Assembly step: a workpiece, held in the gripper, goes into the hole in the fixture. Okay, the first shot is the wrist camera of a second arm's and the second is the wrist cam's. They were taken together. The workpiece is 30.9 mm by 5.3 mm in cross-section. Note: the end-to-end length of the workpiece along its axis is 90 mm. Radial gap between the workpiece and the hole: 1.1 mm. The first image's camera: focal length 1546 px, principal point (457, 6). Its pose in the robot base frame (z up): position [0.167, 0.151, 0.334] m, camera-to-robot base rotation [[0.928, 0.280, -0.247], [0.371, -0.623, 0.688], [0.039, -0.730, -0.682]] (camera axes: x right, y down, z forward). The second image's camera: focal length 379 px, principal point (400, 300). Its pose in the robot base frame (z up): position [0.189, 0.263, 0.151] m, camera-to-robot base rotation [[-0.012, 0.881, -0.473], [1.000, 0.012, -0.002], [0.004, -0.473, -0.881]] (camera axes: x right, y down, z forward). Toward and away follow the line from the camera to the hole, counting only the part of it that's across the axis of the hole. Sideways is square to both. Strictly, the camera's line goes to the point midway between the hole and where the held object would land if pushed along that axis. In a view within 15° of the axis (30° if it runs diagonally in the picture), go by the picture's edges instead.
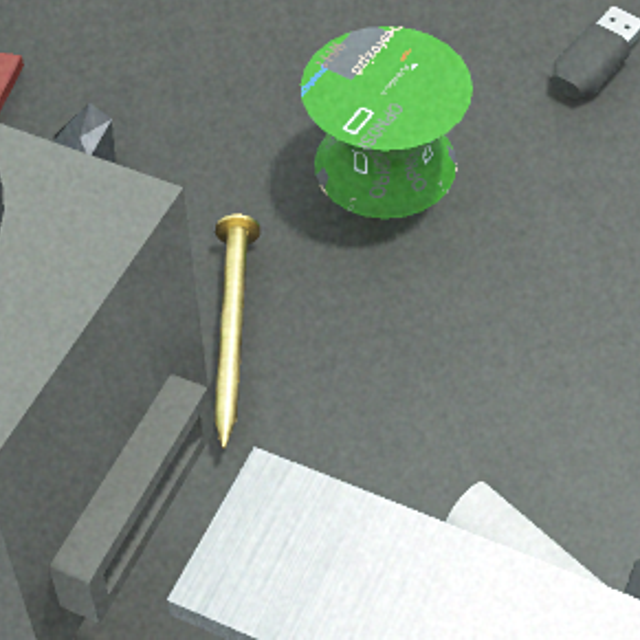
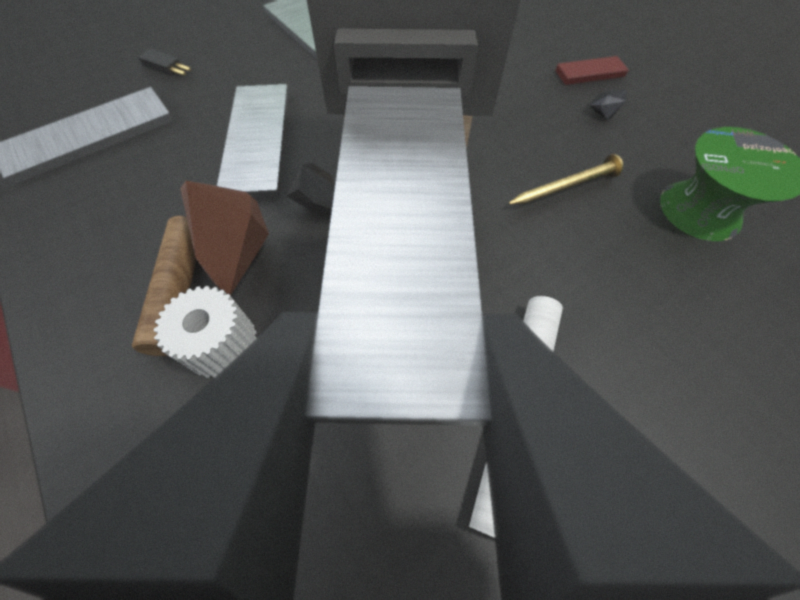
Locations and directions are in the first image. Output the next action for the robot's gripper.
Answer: It's lined up and straight, so slide it straight in.

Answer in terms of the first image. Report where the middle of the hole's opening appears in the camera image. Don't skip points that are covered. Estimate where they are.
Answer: (155, 501)

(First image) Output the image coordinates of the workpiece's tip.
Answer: (212, 527)

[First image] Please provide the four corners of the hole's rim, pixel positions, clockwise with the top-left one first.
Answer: (200, 414), (203, 436), (108, 595), (103, 574)

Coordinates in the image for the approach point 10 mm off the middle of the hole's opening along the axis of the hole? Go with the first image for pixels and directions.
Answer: (206, 522)

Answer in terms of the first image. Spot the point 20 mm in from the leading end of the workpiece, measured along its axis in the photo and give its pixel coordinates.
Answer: (316, 570)

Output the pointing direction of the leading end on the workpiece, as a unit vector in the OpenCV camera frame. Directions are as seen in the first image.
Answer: [-0.93, -0.28, 0.25]

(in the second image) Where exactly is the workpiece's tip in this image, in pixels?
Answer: (404, 95)

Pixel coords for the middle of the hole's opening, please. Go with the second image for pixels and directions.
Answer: (405, 70)

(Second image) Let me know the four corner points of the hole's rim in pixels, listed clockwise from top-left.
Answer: (348, 57), (463, 58), (459, 83), (351, 82)

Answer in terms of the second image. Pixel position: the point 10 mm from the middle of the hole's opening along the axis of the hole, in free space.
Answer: (405, 91)

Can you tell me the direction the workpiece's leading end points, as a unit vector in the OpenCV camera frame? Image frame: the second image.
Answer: [0.02, -0.88, 0.47]

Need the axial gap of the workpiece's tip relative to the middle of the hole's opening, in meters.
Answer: 0.011

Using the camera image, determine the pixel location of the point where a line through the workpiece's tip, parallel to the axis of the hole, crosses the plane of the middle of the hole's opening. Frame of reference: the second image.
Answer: (404, 72)

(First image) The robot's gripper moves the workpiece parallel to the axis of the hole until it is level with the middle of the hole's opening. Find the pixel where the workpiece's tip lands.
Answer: (155, 504)
